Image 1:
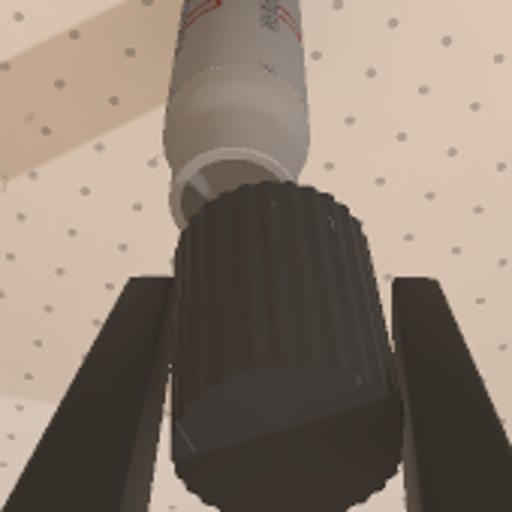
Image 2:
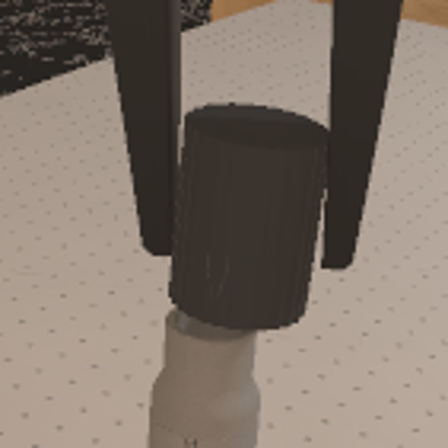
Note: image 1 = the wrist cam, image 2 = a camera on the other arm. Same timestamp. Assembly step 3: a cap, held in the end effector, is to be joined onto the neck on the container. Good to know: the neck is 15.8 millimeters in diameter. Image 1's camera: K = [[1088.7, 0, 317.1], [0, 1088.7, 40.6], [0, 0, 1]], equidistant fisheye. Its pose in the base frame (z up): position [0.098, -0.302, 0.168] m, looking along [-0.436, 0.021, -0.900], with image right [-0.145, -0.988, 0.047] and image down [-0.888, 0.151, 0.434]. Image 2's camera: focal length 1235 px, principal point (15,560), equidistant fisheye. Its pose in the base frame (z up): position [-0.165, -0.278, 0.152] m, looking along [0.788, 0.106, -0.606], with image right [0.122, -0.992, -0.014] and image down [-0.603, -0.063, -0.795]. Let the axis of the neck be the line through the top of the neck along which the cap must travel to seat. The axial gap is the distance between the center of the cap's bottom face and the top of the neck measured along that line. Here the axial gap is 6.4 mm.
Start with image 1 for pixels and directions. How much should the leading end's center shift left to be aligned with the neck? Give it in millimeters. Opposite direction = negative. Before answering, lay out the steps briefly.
Leading end at (271,261), neck at (234,204)
Gap along the axis ≈ 6.4 mm
Pushed straight on, it lands at (271,230)
Its miss has a component of 37.2 px right
Scale that way ≈ 8.24 px/mm
Offset = 37.2 / 8.24 = 4.5 mm
=> +4.5

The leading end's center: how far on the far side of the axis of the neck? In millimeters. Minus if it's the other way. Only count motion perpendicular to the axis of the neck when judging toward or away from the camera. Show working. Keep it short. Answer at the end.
Image 1: leading end at (271,261), neck at (234,204)
Image 2: leading end at (237,299), neck at (211,320)
Let g be the gap along the axis, d the offset away from image 1's camera, and s the offset to the right in image 1
s ≈ 4.5 mm
In image 1 it looks 6.6 mm out along the axis: 0.56 g + 0.83 d - 0.03 s = 6.6
In image 2 it looks 3.9 mm out along the axis: 0.9 g - 0.43 d - 0.06 s = 3.9
Solving: g = 6.4 mm, d = 3.8 mm
=> +3.8

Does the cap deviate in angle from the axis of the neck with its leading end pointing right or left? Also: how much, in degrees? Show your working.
Leading end at (271,261)
30 mm back along its center line: (290,448)
If it were straight, that would be at (276,449)
The difference has a component of 14.0 px right
At about 10.48 px/mm, that's 14.0 / 10.48 = 1.3 mm
Its rear end leans asin(1.3 / 30) = 2° that way, so its leading end points left
=> Left, 2 degrees

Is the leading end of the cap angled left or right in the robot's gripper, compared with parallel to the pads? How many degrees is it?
Left, 5 degrees

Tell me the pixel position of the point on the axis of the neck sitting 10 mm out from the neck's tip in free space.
(232,254)

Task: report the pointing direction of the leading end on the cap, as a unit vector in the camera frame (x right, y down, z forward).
[-0.09, -0.43, 0.90]

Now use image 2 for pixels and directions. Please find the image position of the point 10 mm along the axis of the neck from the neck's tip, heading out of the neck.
(215,266)

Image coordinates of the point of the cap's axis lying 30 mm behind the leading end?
(258,126)

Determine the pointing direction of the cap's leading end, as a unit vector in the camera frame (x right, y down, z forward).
[-0.03, 0.79, 0.62]

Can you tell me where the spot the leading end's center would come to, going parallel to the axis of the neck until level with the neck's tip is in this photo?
(234,333)

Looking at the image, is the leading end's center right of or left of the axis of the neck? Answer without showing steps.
Right
